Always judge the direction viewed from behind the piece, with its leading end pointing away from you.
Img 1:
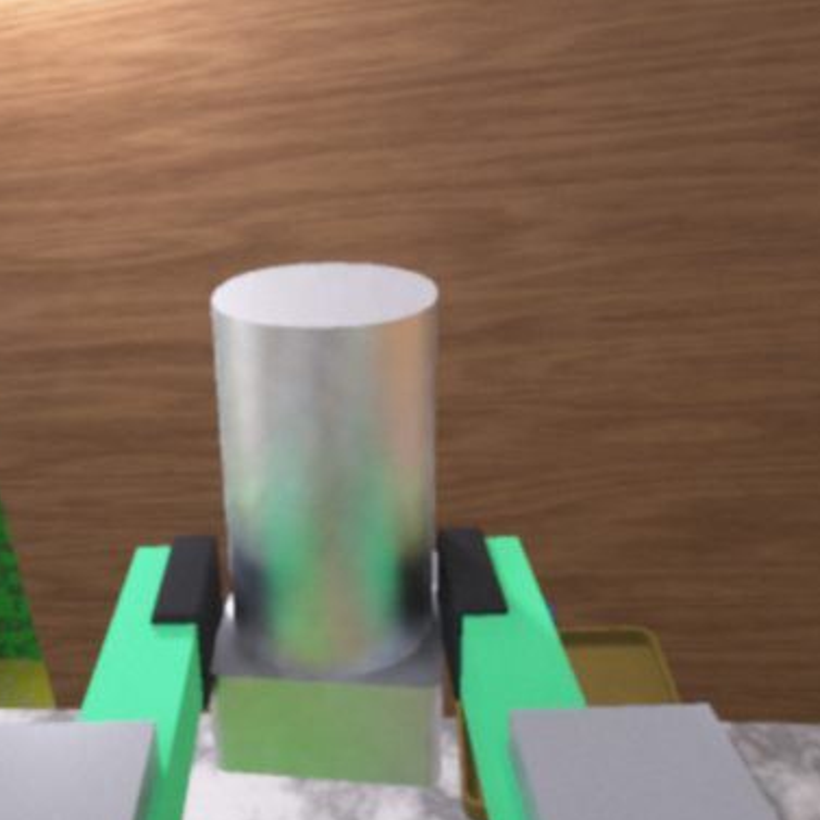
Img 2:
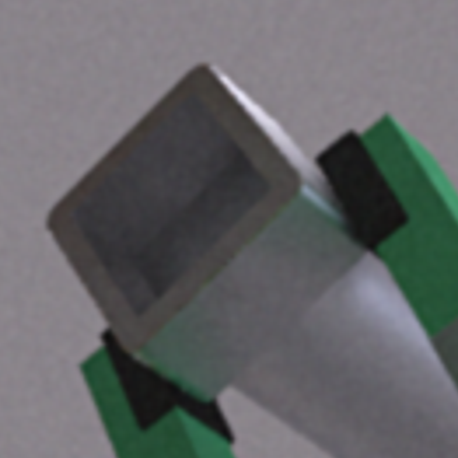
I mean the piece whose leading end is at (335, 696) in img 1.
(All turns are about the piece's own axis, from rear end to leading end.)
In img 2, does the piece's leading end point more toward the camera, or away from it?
Toward

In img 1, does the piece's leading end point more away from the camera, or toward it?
Away

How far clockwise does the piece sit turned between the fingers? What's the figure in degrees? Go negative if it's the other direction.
7.0
